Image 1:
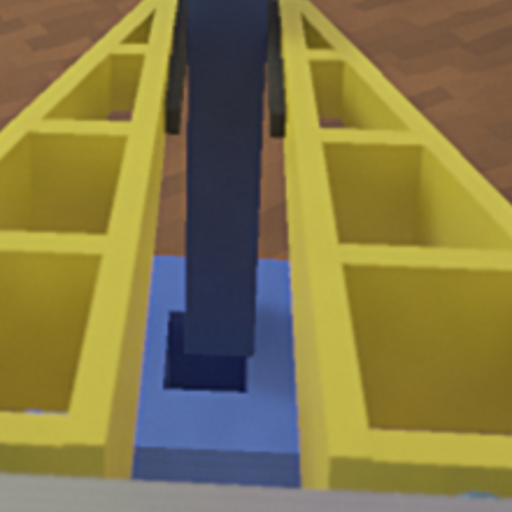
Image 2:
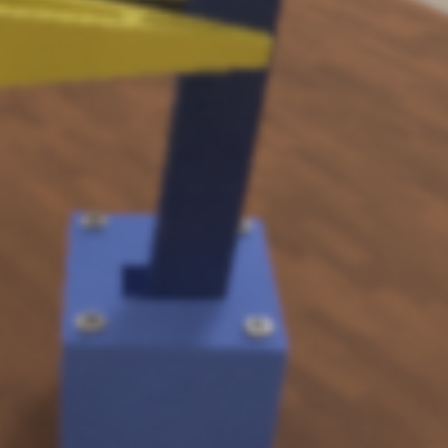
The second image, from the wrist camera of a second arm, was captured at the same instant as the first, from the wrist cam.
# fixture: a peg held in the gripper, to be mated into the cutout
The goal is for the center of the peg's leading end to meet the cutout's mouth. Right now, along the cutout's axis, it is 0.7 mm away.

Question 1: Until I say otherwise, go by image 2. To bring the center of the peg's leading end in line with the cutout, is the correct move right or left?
left
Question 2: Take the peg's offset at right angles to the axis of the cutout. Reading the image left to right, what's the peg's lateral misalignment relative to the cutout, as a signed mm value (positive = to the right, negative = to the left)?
+4.6 mm
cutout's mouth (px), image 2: (164, 281)
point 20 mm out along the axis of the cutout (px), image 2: (170, 198)
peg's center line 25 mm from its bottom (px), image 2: (204, 179)
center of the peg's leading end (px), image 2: (186, 285)
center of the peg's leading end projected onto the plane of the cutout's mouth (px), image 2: (185, 287)
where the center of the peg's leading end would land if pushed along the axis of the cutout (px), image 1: (219, 331)
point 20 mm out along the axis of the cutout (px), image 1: (207, 255)
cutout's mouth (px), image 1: (206, 350)
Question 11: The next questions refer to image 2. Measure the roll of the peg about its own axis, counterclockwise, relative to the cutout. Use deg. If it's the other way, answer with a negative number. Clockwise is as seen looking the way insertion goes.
0.0
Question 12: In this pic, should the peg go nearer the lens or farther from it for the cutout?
Farther
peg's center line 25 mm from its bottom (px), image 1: (222, 203)
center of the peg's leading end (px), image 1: (219, 328)
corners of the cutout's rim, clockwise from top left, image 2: (121, 263), (204, 265), (209, 301), (121, 298)
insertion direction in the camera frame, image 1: [0.01, 0.90, 0.44]
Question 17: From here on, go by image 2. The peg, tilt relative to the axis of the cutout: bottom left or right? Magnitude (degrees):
left, 4.2°
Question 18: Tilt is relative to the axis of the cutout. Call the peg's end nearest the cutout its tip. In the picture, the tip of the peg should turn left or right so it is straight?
right
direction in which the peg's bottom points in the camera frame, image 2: [-0.10, 0.83, 0.56]
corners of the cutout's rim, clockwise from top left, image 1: (168, 310), (247, 313), (247, 393), (162, 389)
